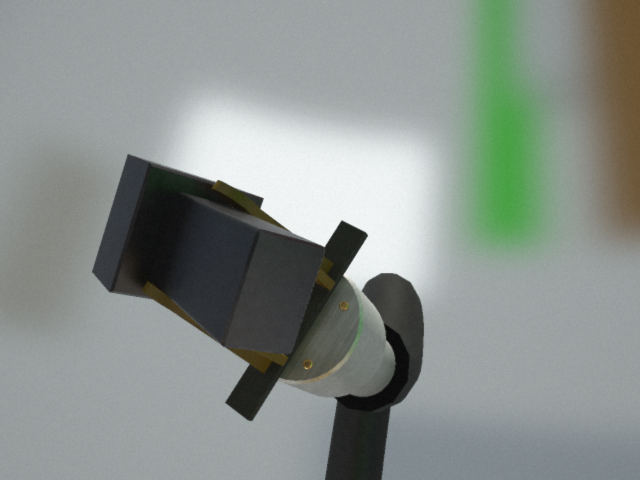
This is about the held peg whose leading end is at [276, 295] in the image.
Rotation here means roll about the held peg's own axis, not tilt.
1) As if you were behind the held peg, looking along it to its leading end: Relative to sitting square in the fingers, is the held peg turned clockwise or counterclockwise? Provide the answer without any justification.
Clockwise
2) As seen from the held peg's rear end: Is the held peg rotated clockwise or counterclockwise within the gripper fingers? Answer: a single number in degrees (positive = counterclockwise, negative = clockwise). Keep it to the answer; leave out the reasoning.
-19
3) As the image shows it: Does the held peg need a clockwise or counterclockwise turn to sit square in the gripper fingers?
Clockwise
